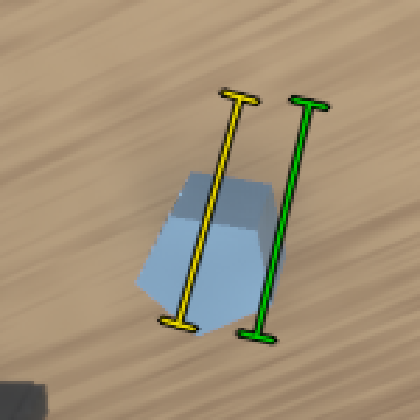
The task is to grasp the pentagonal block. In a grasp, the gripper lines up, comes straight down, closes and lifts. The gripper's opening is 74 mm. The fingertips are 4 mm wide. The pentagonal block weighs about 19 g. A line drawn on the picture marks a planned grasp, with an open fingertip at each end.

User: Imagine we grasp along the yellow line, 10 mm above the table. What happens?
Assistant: It's held firmly, and lifts cleanly.
